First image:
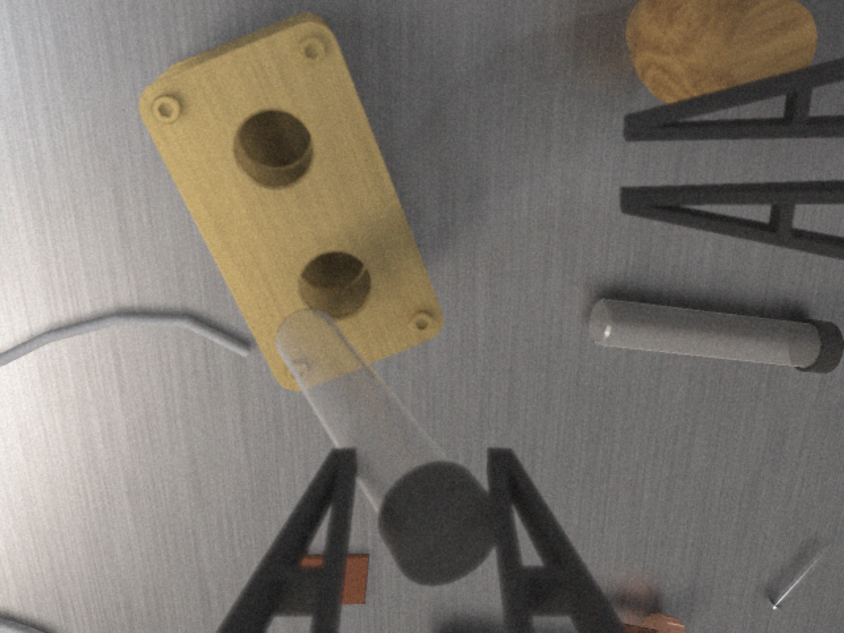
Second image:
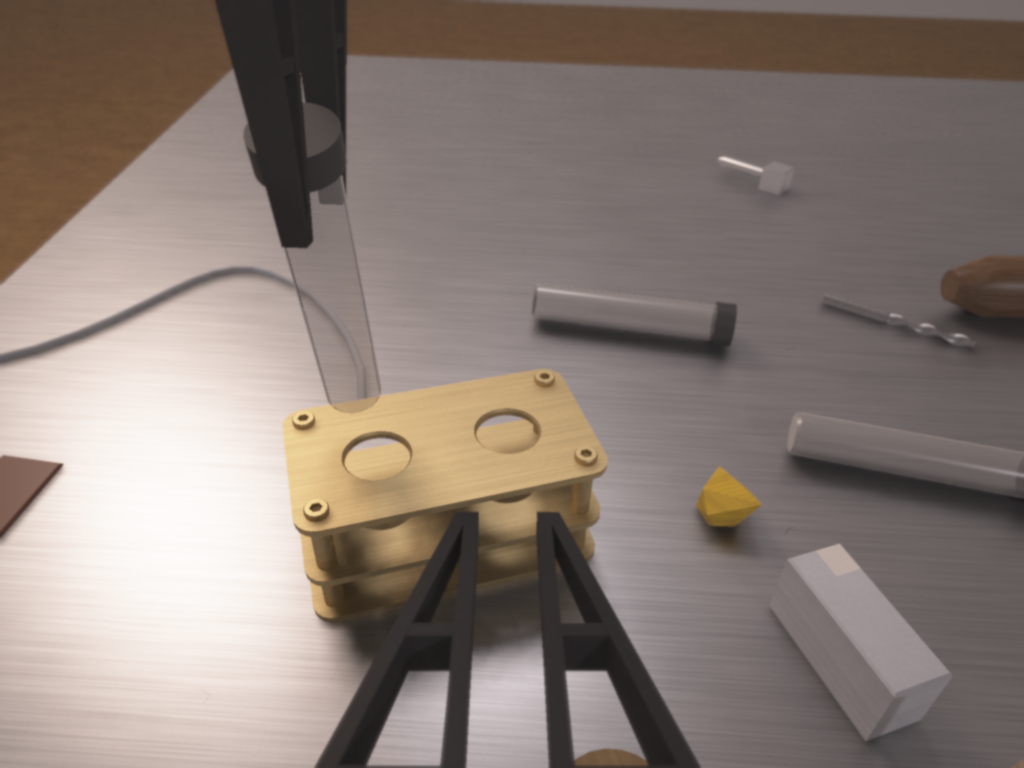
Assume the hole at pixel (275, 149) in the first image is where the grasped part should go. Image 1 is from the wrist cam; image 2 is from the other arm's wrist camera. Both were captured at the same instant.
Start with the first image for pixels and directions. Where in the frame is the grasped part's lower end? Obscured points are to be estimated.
(305, 335)

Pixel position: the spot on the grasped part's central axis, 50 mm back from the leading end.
(386, 449)

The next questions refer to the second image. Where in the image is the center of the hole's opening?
(507, 430)

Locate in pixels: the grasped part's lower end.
(354, 393)

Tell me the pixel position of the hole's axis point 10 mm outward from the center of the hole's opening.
(508, 400)

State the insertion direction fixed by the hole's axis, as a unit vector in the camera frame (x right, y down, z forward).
[-0.02, 0.77, 0.63]

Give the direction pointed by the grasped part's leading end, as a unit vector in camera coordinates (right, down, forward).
[-0.02, 0.59, 0.80]

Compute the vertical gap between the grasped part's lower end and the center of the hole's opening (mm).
13 mm

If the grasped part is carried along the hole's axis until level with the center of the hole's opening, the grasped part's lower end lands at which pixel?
(359, 432)

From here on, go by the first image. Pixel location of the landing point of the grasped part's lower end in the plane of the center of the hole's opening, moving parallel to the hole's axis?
(303, 312)

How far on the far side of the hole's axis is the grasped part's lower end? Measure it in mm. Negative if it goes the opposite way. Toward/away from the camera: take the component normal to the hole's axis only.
37

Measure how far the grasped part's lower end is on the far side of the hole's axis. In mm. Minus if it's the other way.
37

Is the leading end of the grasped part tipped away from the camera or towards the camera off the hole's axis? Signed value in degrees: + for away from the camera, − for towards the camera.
2

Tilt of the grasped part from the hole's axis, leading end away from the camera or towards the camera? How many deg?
away, 2°
